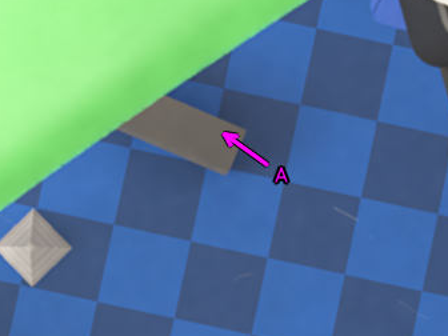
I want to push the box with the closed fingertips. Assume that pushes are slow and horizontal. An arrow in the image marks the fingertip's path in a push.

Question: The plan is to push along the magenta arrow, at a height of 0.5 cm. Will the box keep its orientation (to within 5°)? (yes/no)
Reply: no
